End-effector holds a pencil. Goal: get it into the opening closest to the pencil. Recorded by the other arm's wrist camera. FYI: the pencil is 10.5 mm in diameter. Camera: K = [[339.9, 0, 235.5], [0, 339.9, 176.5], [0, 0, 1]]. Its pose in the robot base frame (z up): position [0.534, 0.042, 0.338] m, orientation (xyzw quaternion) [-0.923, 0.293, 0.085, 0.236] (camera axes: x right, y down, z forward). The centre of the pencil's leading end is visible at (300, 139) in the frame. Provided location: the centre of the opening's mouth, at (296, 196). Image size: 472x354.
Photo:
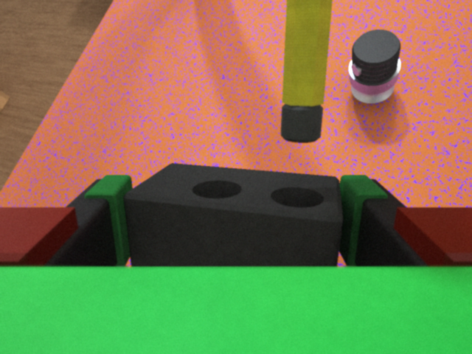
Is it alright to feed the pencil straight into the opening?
Yes. It's lined up and straight, so slide it straight in.
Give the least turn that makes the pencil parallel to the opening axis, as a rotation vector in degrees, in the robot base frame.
[0, 0, 0]
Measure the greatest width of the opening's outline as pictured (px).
54 px
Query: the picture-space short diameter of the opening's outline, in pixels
20 px
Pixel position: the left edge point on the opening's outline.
(270, 194)
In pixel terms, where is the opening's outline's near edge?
(296, 207)
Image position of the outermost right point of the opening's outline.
(324, 198)
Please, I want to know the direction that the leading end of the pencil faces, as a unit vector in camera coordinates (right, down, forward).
[0.00, 0.94, 0.33]
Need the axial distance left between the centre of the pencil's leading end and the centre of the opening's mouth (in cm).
1.61 cm
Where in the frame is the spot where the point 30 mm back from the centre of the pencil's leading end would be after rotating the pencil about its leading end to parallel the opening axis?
(308, 14)
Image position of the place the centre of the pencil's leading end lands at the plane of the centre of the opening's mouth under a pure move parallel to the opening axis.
(296, 195)
